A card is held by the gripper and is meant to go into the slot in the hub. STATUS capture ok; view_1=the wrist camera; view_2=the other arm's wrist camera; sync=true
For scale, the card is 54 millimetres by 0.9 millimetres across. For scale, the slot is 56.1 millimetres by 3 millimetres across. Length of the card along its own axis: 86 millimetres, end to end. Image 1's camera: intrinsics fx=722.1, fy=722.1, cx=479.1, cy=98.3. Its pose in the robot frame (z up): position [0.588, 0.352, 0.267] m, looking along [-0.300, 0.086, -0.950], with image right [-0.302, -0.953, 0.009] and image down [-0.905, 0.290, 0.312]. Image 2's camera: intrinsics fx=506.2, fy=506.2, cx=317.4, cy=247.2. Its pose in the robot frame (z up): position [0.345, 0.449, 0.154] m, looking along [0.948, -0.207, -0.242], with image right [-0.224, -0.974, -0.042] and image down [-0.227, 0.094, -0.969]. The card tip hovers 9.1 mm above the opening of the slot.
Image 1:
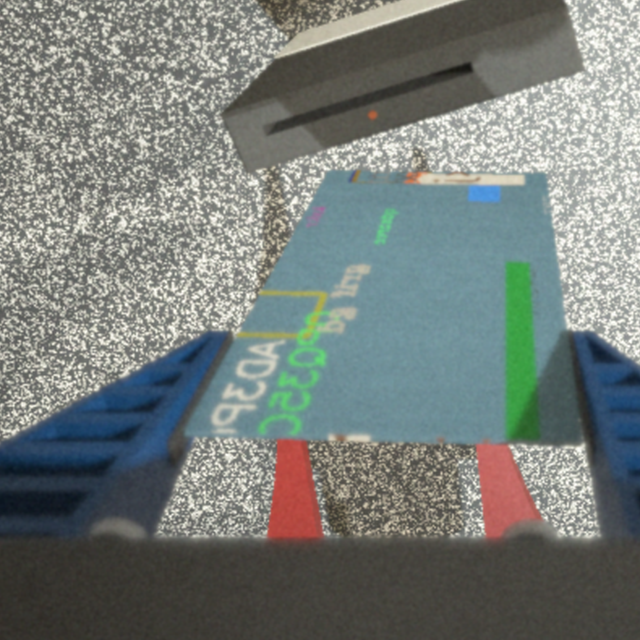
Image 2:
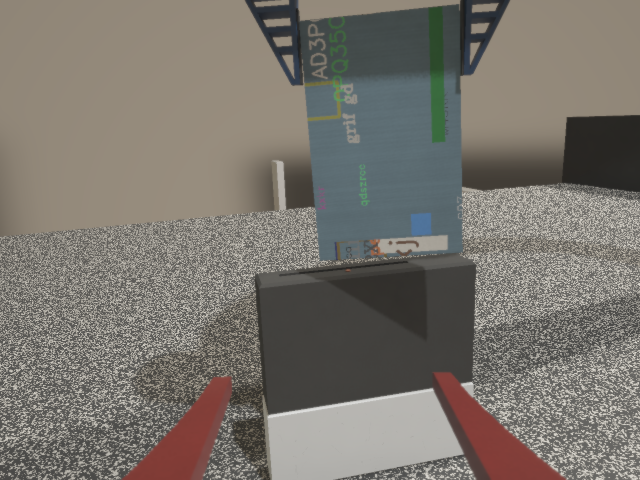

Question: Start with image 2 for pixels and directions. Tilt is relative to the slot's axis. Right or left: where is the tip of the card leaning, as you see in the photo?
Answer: right

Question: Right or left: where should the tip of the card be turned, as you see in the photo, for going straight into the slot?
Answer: left

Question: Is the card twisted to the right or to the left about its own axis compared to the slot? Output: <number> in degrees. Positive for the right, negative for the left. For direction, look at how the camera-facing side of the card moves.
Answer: -17.6

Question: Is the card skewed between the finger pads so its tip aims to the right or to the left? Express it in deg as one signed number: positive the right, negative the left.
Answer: 1.8

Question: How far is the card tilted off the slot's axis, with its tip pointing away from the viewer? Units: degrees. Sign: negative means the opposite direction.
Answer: 0.6

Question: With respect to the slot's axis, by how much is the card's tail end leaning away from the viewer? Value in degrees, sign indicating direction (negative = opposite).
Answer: -0.6

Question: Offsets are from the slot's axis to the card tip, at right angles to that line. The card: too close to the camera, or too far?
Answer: Too close

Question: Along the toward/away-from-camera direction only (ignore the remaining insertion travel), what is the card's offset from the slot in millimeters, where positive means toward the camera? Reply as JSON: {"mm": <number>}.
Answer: {"mm": 16.1}

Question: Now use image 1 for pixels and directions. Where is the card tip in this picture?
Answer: x=437, y=172

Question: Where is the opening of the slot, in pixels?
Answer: x=366, y=99

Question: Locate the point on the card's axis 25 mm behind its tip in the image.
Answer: x=426, y=221

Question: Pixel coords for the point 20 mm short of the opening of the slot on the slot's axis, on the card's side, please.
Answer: x=354, y=127

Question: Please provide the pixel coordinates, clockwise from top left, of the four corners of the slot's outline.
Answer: x=261, y=126, x=470, y=61, x=474, y=72, x=266, y=136

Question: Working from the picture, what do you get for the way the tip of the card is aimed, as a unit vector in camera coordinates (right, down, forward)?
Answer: [0.03, -0.32, 0.95]

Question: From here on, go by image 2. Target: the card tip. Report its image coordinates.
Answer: x=390, y=256

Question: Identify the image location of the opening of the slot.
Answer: x=345, y=268

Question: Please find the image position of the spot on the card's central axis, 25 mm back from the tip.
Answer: x=386, y=191

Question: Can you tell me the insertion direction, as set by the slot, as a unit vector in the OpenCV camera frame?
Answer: [0.04, 0.97, 0.24]

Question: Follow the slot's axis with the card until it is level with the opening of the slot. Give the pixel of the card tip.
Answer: x=390, y=279

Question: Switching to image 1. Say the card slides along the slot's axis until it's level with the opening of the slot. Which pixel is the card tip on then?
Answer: x=438, y=158

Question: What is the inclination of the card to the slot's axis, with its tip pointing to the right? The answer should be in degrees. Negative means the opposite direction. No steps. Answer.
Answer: 2.1

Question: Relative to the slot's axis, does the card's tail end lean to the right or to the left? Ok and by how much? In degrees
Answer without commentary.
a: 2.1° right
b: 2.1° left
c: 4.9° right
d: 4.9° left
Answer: b
